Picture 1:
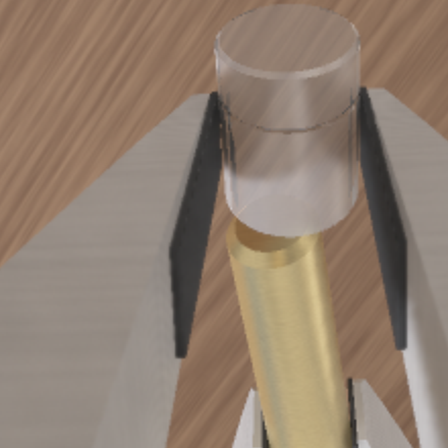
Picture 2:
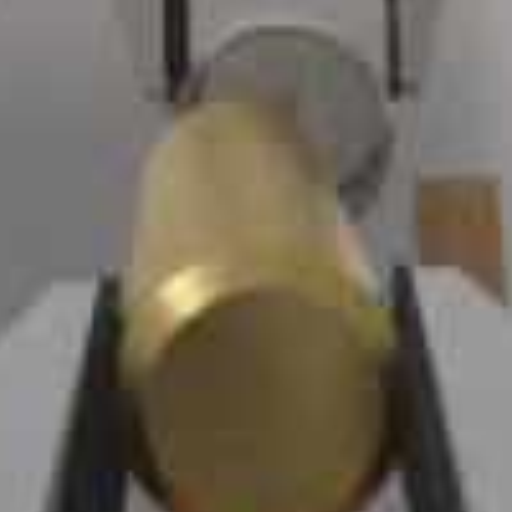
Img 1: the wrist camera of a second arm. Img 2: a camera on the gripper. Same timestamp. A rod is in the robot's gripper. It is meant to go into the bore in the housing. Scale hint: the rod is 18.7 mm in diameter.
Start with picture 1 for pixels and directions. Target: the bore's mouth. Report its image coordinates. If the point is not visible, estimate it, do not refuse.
(292, 185)

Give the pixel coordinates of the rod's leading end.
(272, 221)

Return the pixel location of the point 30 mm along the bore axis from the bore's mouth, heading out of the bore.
(295, 305)

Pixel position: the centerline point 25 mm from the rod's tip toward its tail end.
(288, 315)

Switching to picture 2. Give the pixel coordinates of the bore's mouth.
(280, 137)

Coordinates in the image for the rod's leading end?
(235, 187)

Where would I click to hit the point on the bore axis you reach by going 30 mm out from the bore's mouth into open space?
(263, 189)

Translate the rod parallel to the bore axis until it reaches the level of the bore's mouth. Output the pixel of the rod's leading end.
(243, 167)

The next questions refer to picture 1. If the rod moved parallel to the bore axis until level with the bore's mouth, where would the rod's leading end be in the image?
(269, 174)

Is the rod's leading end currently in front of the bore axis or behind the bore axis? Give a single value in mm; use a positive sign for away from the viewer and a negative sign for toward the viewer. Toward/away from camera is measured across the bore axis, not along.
3

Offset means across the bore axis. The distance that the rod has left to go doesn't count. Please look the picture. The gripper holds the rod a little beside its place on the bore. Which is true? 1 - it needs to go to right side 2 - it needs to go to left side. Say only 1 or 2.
1

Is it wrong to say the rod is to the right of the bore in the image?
Yes

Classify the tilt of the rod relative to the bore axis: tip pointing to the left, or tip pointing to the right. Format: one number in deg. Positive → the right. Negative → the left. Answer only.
-6
